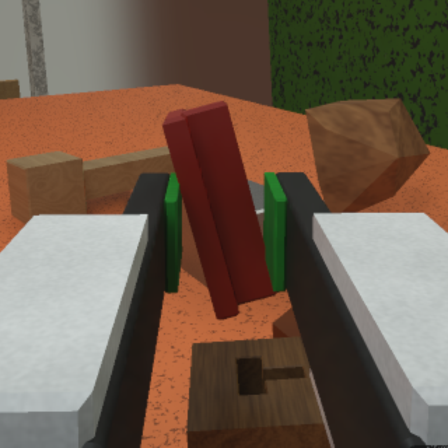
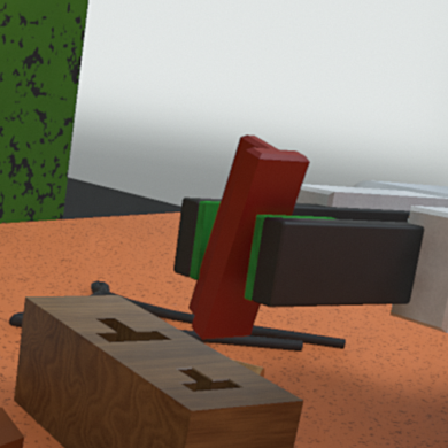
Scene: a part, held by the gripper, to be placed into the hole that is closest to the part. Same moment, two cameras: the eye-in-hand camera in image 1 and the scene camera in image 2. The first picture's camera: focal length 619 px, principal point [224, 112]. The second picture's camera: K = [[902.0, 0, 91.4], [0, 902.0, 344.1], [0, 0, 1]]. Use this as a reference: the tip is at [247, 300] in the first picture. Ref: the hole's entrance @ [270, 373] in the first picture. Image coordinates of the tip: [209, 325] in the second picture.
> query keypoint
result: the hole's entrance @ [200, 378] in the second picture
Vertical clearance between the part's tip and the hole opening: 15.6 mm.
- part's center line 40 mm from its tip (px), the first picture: [200, 130]
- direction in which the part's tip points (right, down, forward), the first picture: [0.26, 0.96, 0.13]
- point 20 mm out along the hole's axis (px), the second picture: [214, 301]

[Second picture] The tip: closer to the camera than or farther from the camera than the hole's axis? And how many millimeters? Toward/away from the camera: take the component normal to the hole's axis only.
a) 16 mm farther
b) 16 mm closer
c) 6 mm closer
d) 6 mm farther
c

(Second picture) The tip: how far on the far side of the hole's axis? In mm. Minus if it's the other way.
-6

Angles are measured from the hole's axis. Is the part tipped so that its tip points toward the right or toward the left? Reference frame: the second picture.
Its tip points toward the left.

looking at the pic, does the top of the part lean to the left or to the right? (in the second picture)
right
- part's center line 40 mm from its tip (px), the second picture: [259, 166]
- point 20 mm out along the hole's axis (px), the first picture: [266, 287]
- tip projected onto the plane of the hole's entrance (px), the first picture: [250, 365]
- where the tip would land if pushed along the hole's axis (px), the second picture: [198, 385]

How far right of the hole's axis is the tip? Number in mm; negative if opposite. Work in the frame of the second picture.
0

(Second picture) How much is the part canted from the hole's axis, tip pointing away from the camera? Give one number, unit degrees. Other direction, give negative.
10
